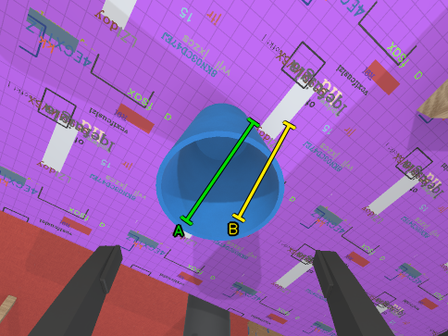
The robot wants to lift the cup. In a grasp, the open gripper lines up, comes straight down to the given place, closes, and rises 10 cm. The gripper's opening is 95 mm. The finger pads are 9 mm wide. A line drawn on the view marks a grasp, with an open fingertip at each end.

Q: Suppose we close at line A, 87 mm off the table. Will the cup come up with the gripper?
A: Yes
